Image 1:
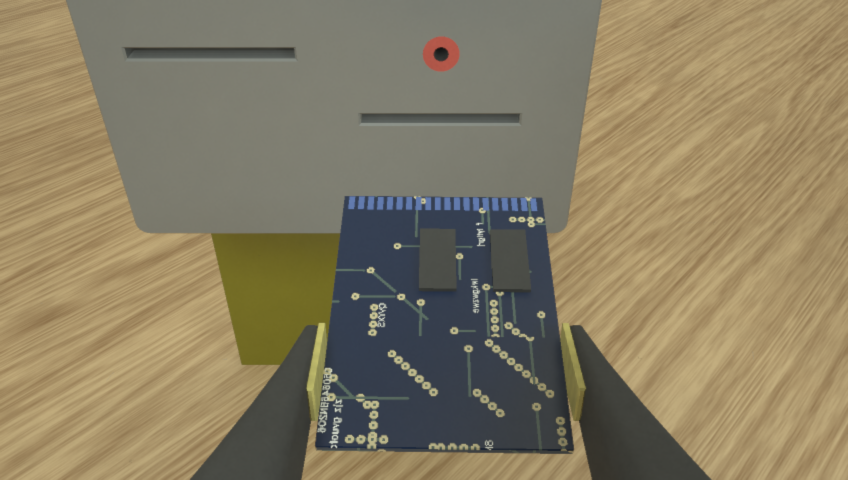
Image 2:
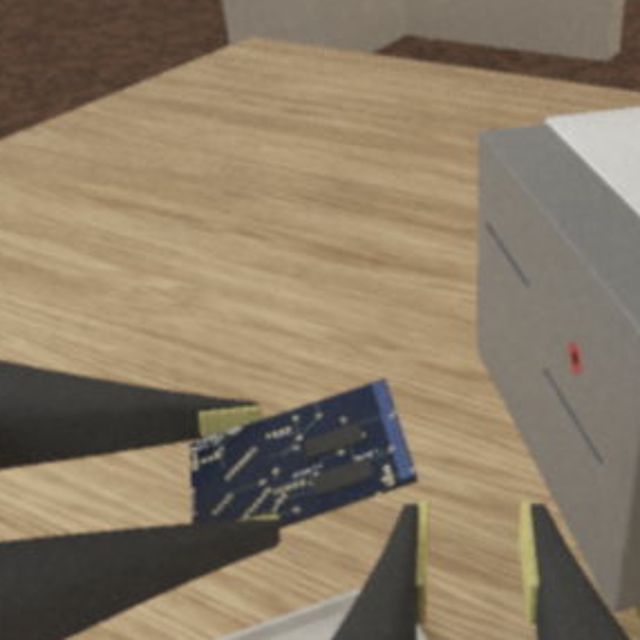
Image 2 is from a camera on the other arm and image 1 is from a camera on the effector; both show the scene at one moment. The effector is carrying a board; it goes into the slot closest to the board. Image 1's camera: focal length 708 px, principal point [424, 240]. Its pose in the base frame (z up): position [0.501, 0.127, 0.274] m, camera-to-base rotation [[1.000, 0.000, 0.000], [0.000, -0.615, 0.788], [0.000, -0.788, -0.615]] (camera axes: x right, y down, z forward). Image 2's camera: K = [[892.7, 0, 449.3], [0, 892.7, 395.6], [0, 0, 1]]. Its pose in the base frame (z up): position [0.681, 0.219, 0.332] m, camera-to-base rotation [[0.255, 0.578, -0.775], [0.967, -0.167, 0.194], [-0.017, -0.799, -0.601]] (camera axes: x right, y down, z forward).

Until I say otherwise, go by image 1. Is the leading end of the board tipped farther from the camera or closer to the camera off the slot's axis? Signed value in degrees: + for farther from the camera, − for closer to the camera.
-12
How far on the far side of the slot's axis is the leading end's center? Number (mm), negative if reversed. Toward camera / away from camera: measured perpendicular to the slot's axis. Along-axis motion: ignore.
-6.2
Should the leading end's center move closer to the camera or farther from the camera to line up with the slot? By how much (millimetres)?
6.2 mm farther
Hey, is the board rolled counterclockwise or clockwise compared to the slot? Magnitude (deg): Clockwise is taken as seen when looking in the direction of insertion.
0°
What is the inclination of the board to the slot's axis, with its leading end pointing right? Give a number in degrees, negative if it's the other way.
1
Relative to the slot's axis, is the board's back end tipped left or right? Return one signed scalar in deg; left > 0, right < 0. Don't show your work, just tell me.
1
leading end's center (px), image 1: [443, 198]
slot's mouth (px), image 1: [440, 119]
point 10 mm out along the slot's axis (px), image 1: [440, 138]
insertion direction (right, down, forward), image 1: [0.00, -0.62, 0.79]
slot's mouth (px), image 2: [570, 414]
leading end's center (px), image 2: [401, 426]
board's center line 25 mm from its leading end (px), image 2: [307, 457]
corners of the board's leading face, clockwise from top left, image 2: [385, 378], [386, 382], [419, 481], [417, 476]
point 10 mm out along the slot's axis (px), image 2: [535, 421]
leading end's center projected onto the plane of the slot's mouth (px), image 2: [571, 395]
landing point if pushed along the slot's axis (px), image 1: [439, 98]
